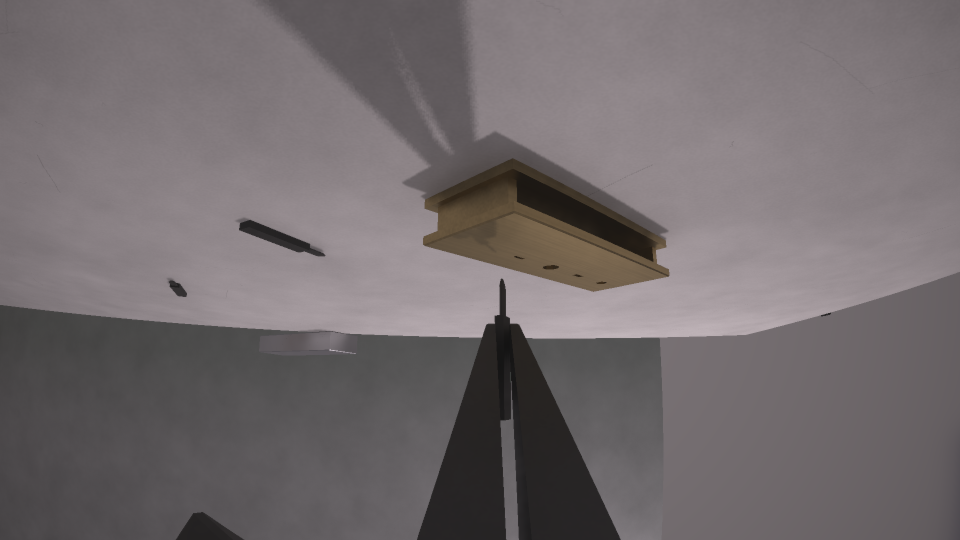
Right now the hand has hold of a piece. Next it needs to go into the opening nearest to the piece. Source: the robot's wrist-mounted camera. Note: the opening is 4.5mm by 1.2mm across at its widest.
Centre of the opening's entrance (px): [519, 257]
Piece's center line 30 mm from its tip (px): [503, 386]
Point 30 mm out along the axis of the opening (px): [520, 363]
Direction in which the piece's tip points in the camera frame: [0.00, -0.97, 0.26]
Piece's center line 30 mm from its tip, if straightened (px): [503, 386]
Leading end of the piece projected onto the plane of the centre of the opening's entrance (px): [501, 257]

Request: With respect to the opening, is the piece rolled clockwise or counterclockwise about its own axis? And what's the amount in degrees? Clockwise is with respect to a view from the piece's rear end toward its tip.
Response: Unclear from this view: probably between 49° clockwise and 17° clockwise. A closer look or another angle would help.
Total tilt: 0°
